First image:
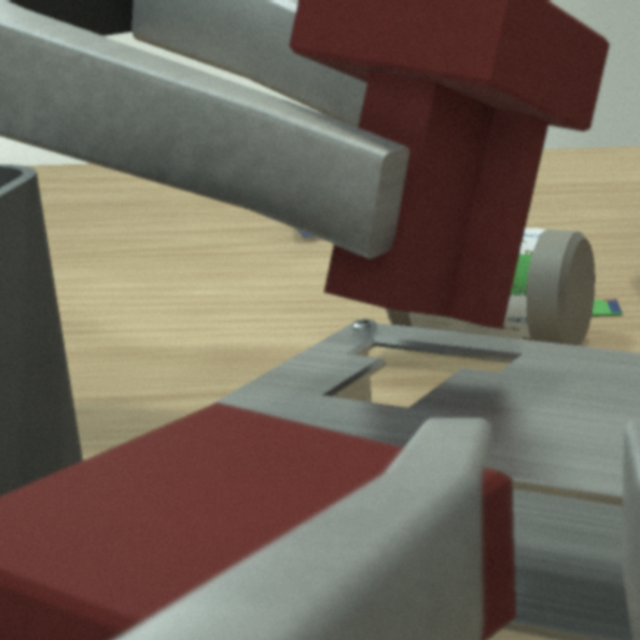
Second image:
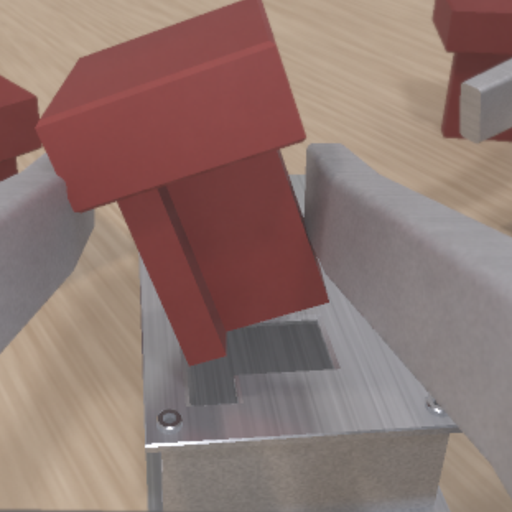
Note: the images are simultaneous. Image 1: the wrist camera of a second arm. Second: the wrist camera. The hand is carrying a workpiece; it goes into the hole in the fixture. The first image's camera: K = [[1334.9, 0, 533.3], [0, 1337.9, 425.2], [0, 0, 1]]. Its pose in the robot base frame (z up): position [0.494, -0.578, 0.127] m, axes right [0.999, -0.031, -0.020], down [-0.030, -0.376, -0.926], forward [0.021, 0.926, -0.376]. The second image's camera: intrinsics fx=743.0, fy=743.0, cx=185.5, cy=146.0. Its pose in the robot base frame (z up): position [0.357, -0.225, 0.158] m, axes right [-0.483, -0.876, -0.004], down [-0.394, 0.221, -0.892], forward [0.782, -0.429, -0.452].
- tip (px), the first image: (398, 307)
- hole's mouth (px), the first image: (407, 371)
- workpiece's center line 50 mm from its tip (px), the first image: (450, 69)
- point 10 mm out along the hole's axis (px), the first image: (405, 326)
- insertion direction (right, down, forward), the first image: [0.02, 0.93, 0.38]
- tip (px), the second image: (257, 303)
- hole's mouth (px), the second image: (255, 344)
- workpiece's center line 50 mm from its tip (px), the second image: (184, 115)
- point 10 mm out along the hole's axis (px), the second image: (257, 312)
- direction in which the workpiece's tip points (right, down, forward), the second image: [0.34, 0.88, 0.34]
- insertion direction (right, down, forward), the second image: [0.00, 0.89, 0.45]
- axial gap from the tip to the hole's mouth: 14.0 mm
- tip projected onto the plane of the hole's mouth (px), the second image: (254, 348)
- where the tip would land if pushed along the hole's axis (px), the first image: (402, 369)
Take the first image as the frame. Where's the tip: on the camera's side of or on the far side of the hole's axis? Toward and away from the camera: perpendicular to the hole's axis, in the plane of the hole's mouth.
far side
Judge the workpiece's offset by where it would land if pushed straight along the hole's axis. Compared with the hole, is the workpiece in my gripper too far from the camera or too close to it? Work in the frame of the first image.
It's too far from the camera.
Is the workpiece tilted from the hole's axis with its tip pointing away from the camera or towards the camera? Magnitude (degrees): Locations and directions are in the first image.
towards, 13.9°
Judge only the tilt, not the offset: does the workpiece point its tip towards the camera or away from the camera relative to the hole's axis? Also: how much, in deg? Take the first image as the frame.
towards, 13.9°
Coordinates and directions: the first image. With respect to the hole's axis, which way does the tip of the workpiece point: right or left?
left
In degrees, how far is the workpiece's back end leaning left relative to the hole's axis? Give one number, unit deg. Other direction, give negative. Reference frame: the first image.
-15.6
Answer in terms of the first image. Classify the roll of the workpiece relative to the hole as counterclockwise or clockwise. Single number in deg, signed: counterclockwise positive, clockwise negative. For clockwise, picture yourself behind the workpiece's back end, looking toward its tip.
-5.4
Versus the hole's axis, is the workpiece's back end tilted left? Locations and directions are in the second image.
yes
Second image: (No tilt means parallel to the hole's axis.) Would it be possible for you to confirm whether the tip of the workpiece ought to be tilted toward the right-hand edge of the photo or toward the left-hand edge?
It ought to be tilted toward the left-hand edge.
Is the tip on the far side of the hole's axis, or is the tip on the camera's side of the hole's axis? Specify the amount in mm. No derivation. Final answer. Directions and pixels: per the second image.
camera's side, 1.5 mm
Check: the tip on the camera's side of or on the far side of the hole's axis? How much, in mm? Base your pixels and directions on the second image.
camera's side, 1.5 mm
